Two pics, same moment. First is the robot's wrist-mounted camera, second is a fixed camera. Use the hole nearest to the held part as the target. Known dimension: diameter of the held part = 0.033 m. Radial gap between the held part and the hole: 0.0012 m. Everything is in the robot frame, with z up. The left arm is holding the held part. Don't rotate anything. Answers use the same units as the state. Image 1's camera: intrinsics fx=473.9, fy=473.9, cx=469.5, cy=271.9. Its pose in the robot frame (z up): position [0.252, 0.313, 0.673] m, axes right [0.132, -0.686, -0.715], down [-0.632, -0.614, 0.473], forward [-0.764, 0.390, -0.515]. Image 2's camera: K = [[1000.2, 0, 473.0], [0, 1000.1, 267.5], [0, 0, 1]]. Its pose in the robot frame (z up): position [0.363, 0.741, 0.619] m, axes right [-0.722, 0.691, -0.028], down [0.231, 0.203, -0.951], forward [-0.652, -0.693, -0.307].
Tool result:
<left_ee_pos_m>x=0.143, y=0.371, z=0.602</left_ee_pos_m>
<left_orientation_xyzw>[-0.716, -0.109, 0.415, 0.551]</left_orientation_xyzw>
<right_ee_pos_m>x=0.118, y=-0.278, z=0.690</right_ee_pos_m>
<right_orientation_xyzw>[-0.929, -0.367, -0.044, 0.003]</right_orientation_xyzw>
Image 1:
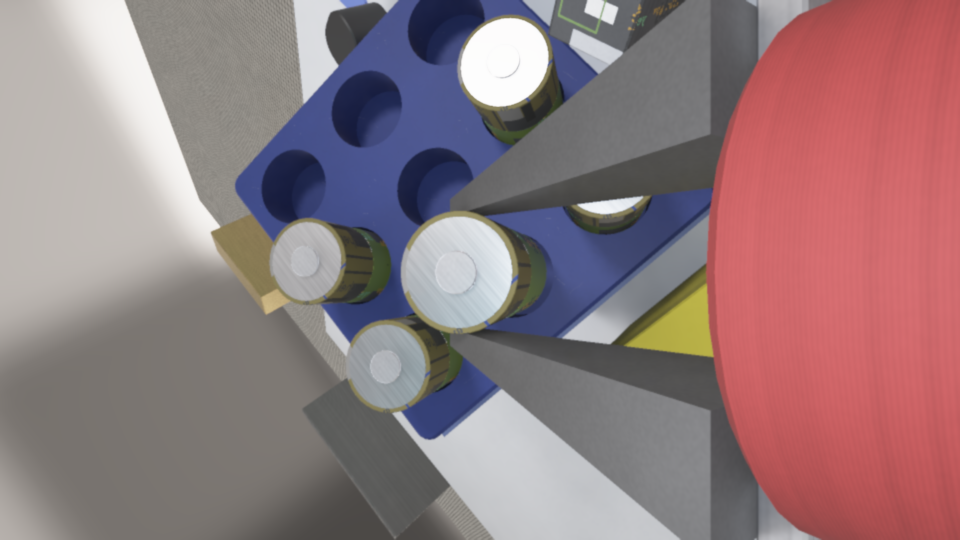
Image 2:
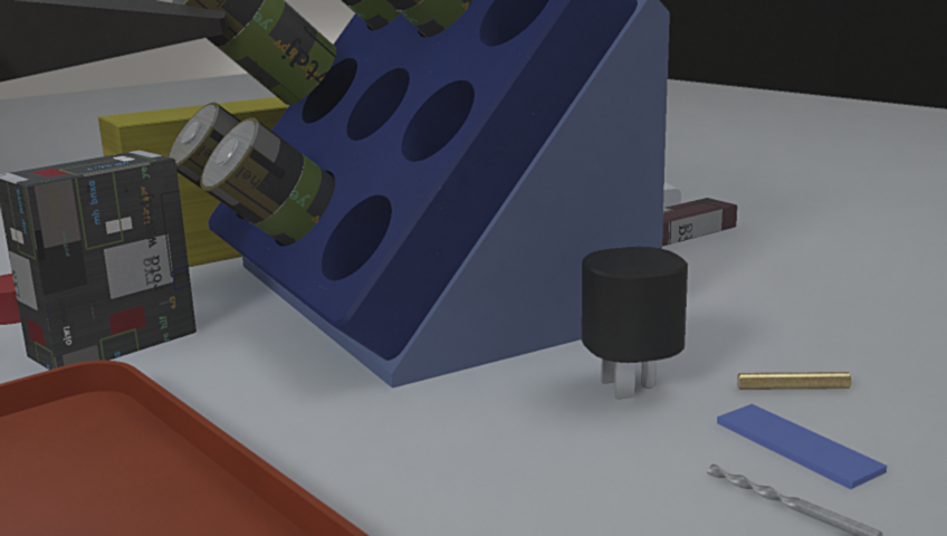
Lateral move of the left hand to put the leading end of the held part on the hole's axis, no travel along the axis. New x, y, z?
x=0.143, y=0.370, z=0.602
